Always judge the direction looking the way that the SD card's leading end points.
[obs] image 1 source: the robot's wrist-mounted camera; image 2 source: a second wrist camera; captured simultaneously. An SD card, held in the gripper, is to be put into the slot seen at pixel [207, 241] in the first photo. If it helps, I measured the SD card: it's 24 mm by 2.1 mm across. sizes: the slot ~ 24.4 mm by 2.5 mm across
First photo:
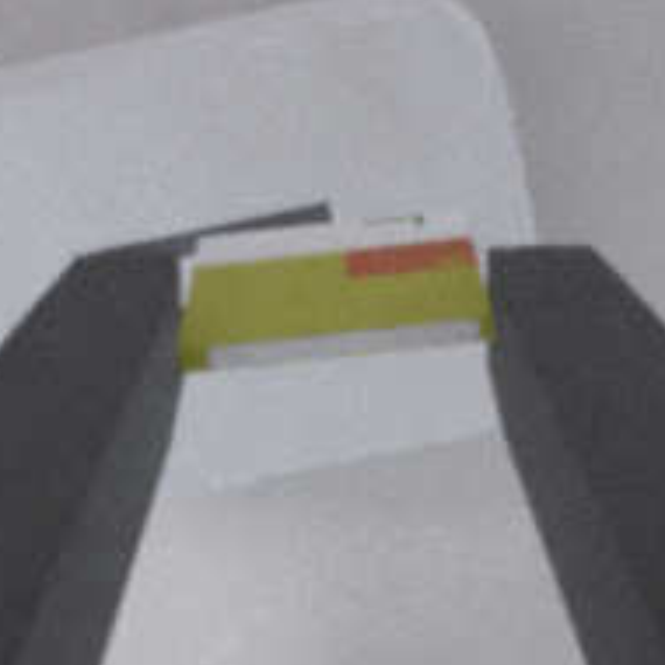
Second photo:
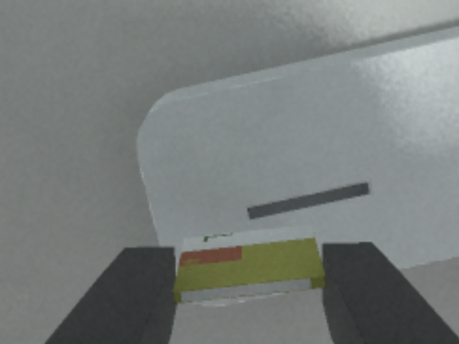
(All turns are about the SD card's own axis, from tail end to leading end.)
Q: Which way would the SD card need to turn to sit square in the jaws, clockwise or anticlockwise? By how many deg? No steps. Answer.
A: 5 deg clockwise

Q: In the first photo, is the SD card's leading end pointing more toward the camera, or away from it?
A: away

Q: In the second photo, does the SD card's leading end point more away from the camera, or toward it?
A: away
